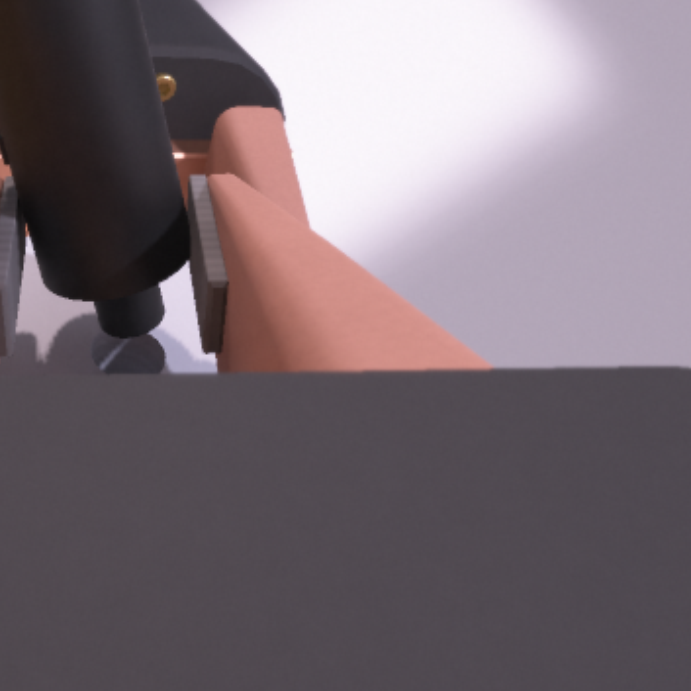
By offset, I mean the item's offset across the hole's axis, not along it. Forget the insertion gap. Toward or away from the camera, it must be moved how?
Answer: Toward the camera
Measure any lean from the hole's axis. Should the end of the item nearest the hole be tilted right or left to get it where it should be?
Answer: left
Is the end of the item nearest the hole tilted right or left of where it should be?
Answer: right
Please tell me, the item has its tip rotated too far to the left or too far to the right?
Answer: Too far to the right.
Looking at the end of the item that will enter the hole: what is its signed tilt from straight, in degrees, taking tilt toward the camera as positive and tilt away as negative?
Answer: 5°
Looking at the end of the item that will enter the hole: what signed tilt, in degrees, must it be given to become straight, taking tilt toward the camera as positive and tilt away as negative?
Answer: -5°
